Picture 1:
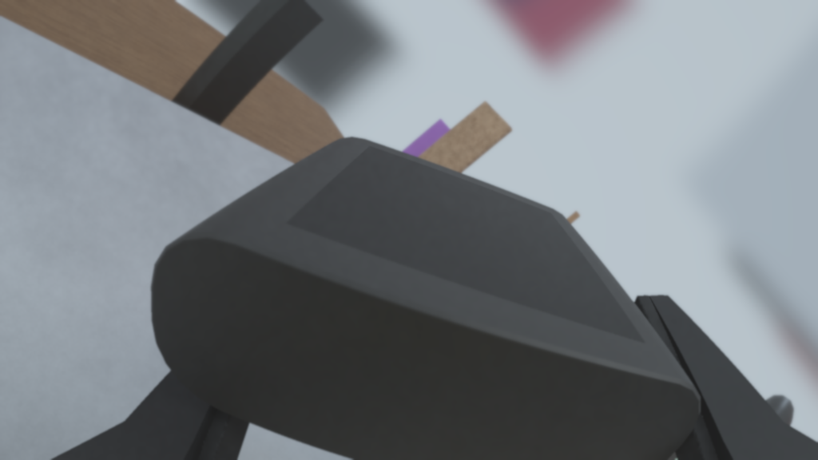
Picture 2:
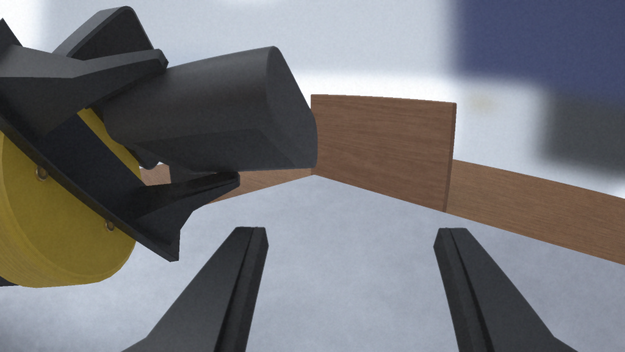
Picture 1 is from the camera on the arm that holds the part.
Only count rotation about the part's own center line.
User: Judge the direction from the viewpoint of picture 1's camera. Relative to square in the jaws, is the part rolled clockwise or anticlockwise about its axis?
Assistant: Clockwise

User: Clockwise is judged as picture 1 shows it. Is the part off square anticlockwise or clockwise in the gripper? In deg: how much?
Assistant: 20.3 deg clockwise

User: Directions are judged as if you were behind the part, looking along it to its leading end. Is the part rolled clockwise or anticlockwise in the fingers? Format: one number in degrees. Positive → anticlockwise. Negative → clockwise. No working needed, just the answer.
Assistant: -20.3

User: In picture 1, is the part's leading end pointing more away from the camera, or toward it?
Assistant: Away
